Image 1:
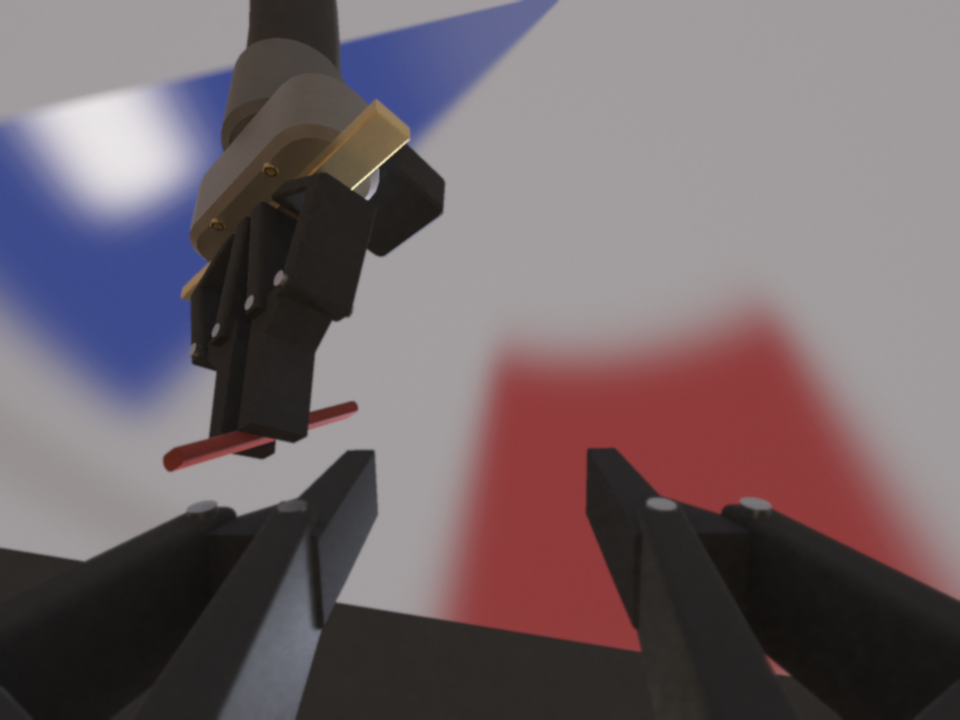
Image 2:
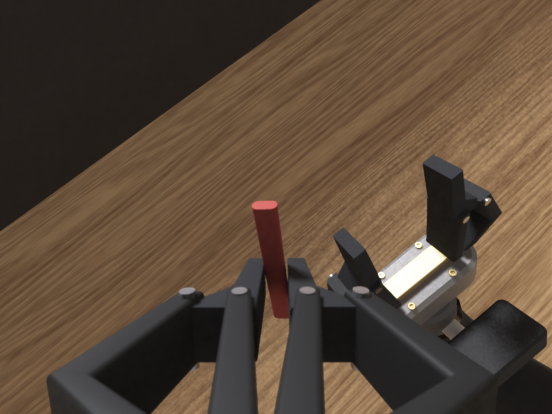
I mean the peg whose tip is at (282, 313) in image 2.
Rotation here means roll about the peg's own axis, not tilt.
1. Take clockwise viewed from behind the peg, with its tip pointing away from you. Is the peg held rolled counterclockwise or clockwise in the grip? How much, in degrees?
Clockwise, 5°
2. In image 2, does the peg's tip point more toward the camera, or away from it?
Away
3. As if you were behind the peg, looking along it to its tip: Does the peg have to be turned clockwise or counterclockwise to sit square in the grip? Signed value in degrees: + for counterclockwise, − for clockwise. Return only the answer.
5
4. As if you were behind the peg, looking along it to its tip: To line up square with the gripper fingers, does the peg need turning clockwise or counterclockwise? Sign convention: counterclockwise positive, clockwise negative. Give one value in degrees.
5
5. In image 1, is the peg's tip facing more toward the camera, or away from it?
Toward
